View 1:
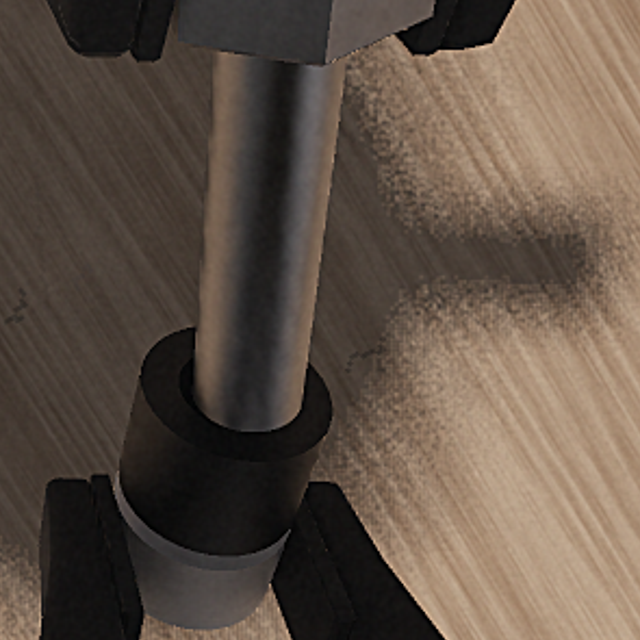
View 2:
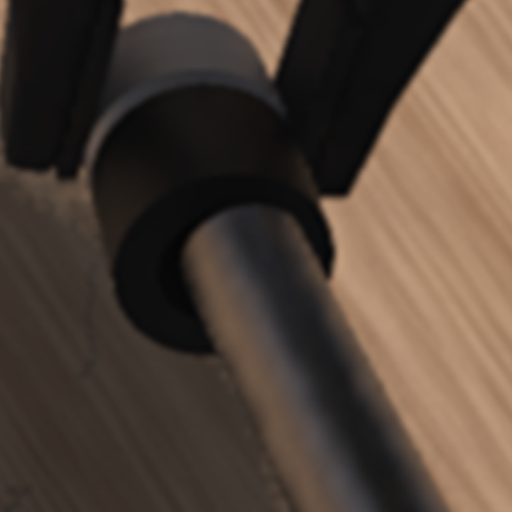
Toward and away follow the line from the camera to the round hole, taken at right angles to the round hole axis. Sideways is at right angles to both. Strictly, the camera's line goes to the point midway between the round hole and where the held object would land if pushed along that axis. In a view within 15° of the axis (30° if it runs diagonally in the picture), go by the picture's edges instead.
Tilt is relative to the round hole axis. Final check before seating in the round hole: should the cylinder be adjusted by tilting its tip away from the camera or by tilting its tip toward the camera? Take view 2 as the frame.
It should be adjusted by tilting its tip 6° away from the camera.

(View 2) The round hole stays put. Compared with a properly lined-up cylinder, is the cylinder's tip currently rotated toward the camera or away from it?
The tip is rotated 6° toward the camera.

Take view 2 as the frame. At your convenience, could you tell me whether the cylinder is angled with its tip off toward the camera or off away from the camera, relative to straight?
Toward

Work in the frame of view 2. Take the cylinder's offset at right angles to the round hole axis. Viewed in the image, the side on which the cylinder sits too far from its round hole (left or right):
Right

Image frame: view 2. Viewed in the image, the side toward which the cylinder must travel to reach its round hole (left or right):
Left

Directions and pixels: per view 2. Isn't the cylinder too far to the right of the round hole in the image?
Yes

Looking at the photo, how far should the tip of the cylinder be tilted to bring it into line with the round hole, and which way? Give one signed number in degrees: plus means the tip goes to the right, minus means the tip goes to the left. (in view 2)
5°

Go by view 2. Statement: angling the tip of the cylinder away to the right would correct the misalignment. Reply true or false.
true

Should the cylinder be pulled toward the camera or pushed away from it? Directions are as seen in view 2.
pushed

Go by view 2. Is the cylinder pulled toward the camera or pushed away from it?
pulled
